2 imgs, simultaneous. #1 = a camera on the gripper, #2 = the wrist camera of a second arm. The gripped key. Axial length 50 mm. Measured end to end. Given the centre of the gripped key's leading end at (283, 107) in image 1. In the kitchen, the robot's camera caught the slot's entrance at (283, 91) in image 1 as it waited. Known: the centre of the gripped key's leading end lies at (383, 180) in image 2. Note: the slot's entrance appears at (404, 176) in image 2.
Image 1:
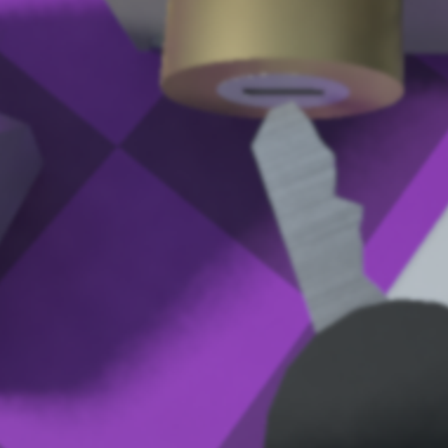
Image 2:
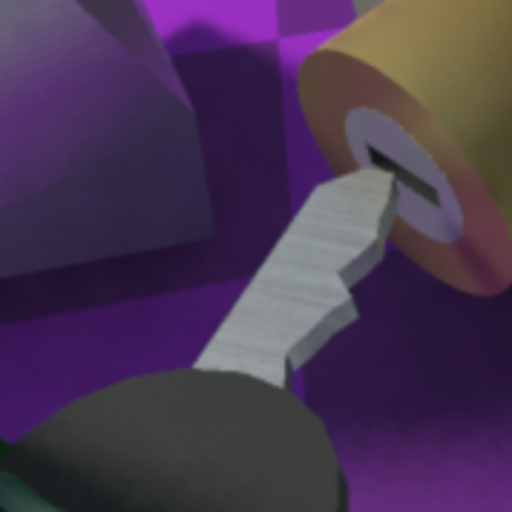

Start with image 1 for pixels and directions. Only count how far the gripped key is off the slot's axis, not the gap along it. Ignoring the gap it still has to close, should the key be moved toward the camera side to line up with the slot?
No
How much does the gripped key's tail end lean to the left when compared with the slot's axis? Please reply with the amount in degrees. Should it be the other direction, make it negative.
-21
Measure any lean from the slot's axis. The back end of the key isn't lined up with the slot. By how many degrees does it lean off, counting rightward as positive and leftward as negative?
+21°
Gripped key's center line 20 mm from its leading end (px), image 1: (347, 286)
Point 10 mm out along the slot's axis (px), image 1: (280, 182)
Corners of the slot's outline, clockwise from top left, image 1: (241, 88), (324, 88), (324, 95), (244, 94)
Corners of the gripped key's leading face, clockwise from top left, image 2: (366, 167), (393, 173), (399, 193), (372, 187)
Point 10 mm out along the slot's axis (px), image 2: (314, 245)
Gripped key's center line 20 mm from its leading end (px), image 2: (264, 361)
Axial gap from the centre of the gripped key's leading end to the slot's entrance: 2.2 mm
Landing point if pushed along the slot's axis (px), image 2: (402, 166)
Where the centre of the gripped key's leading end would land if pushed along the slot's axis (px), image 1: (283, 88)
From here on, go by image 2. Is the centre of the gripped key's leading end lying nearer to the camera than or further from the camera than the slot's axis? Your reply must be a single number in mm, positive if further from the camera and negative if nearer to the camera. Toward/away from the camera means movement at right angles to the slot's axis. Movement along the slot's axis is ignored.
-1.2
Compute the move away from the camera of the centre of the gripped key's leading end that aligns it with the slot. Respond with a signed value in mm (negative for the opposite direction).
1.2
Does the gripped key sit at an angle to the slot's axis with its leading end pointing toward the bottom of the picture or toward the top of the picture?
Up
